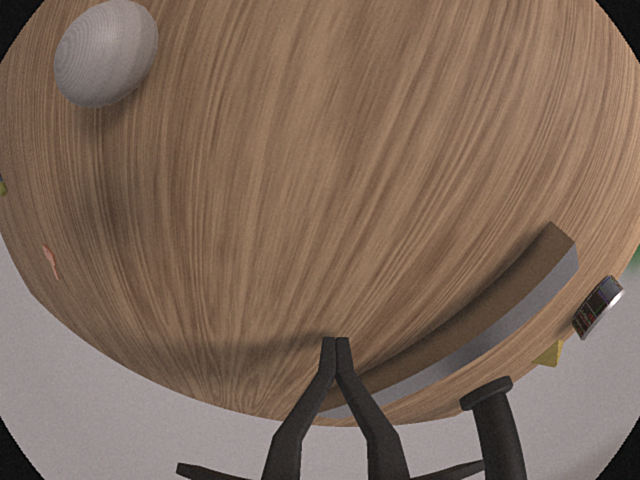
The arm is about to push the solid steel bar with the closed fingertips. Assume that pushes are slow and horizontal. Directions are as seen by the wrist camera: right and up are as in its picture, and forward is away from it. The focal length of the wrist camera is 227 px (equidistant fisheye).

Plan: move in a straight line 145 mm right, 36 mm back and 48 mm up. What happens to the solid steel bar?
It slides, and turns clockwise by about 15° (seen from above).
